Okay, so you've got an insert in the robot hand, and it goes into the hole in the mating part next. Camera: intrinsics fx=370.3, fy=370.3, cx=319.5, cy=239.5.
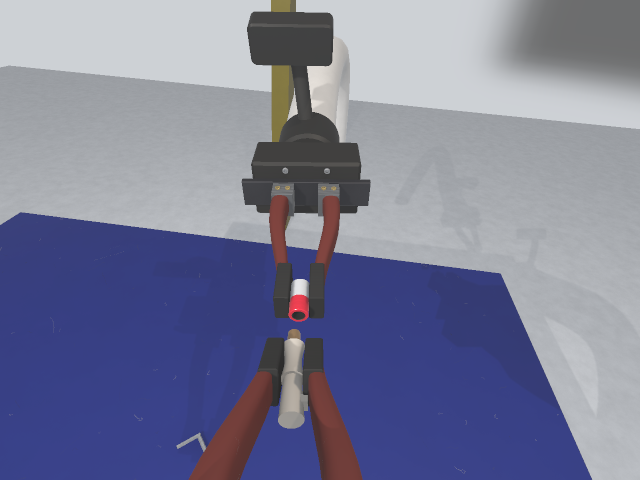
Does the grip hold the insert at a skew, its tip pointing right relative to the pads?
no

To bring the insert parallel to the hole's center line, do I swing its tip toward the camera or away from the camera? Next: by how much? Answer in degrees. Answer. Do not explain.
toward, 12°

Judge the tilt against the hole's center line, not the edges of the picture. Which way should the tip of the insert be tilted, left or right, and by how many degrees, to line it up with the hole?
Right, 2 degrees

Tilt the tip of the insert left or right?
Right
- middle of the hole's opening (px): (298, 315)
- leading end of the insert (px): (294, 333)
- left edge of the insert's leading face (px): (287, 333)
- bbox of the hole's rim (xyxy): [292, 311, 304, 319]
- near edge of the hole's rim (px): (298, 311)
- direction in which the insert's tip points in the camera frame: [-0.04, -0.47, 0.88]
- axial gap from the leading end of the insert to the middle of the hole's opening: 1.16 cm
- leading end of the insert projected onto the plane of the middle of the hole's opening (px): (295, 316)
